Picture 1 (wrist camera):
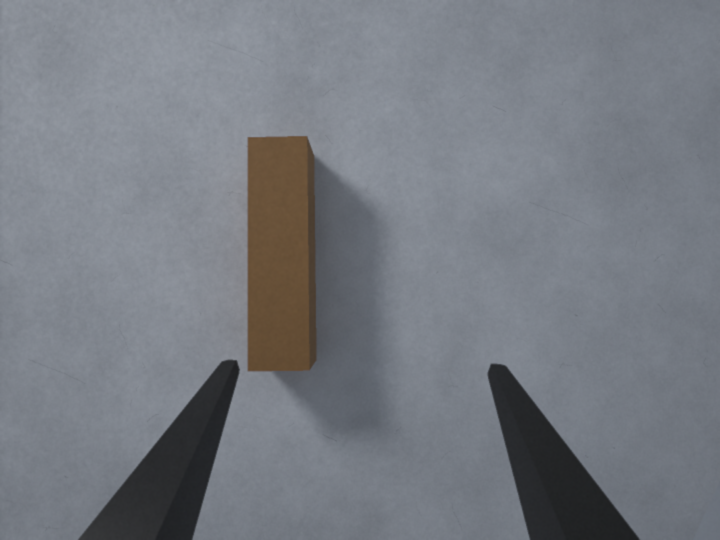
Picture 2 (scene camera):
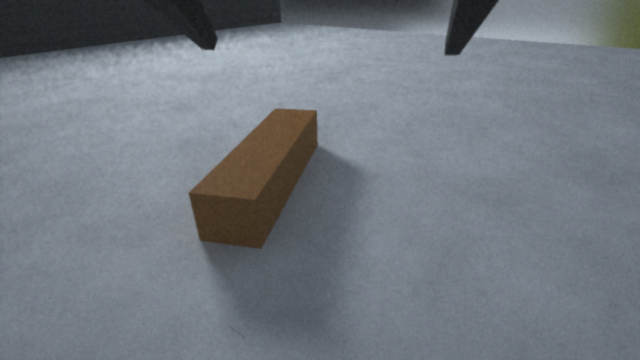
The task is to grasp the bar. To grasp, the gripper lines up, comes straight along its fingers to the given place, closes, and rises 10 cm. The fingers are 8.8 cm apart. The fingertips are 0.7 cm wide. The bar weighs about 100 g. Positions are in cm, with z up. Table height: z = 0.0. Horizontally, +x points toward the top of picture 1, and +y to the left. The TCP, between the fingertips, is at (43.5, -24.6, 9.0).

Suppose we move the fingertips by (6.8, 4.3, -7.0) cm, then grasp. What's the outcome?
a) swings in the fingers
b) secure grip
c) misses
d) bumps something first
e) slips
b

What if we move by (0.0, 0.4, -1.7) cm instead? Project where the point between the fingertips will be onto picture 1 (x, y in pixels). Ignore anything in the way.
(353, 357)

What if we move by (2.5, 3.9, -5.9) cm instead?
(287, 294)

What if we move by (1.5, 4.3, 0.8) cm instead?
(235, 326)

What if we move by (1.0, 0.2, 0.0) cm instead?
(358, 337)

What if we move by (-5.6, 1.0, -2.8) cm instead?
(340, 487)

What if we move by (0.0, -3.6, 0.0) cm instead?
(465, 366)

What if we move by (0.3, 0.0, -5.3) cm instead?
(363, 337)

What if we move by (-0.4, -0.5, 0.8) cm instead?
(378, 383)
